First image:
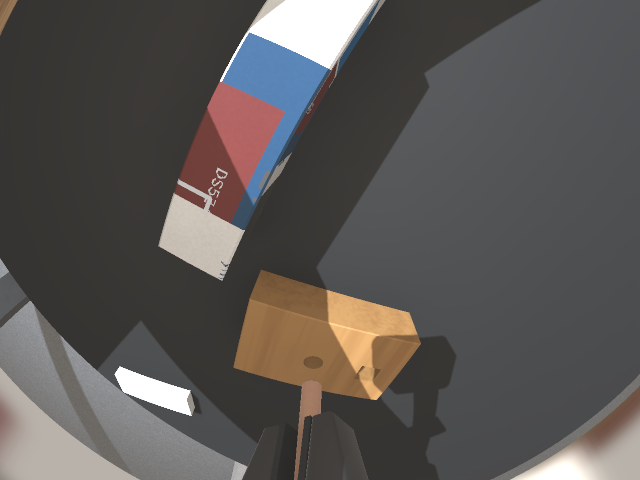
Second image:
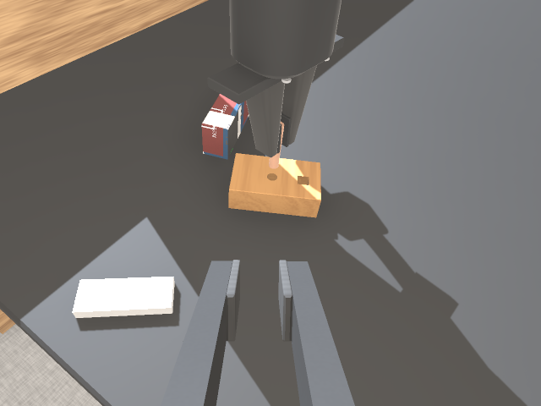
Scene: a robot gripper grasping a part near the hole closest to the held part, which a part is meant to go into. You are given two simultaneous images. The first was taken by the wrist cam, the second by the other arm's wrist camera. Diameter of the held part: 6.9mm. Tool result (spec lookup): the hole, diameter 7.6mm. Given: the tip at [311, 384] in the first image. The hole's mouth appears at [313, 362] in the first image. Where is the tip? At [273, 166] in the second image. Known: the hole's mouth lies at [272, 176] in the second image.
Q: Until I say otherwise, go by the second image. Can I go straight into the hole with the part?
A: Yes. It's lined up and straight, so slide it straight in.
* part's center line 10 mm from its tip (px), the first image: [310, 407]
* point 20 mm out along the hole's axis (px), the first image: [311, 405]
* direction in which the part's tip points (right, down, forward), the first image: [0.02, -0.40, 0.92]
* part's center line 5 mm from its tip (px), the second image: [274, 161]
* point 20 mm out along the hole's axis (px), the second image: [274, 156]
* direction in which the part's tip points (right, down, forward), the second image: [-0.09, 0.65, 0.76]
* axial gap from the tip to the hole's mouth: 11 mm
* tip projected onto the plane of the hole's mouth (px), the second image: [272, 176]
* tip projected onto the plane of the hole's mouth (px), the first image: [313, 362]
